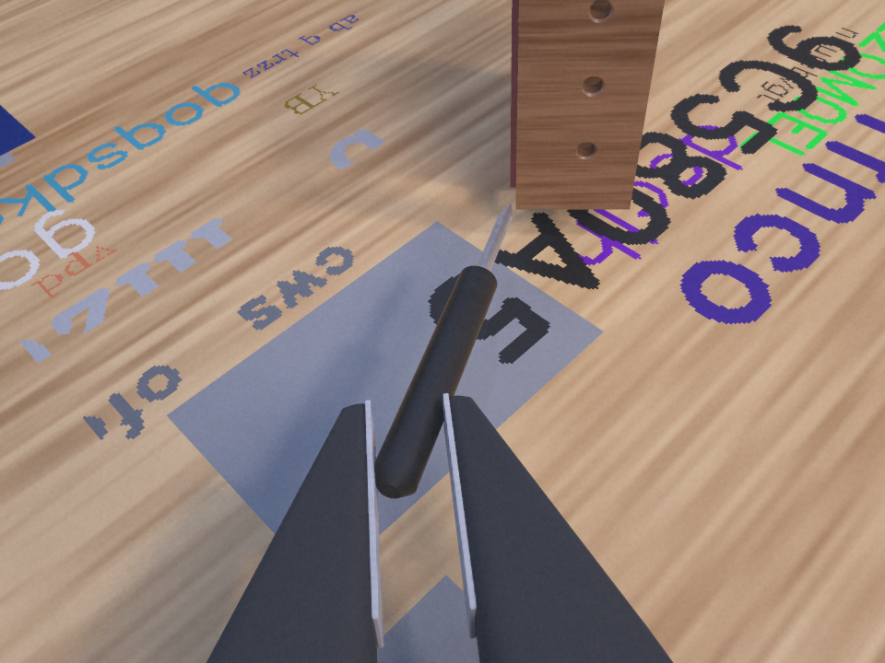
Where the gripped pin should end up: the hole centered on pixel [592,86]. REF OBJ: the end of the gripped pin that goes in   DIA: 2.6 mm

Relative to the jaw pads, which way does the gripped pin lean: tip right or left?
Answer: right
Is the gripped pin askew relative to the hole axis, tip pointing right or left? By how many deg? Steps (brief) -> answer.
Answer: Tip at (510,204)
50 mm back along its center line: (429,395)
If it were straight, that would be at (506,425)
The difference has a component of 73.2 px left
At about 6.55 px/mm, that's 73.2 / 6.55 = 11.2 mm
Its tail end leans asin(11.2 / 50) = 13° that way, so its tip points right
Answer: right, 13°
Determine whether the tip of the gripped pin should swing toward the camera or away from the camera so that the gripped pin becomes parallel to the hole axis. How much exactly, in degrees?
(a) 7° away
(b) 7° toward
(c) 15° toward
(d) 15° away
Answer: b
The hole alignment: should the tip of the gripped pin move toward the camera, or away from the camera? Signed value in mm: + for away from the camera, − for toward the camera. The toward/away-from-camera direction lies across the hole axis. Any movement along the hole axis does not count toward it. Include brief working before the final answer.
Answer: Tip at (510,204), hole at (592,86)
Gap along the axis ≈ 15.0 mm
Pushed straight in, it lands at (511,155)
Its miss has a component of 63.0 px away from the camera
Scale that way ≈ 4.24 px/mm
Offset = 63.0 / 4.24 = 14.9 mm
Answer: -14.9
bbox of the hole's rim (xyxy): [583, 78, 602, 94]
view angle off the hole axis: 34°
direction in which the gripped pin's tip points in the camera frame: [0.30, -0.68, 0.67]
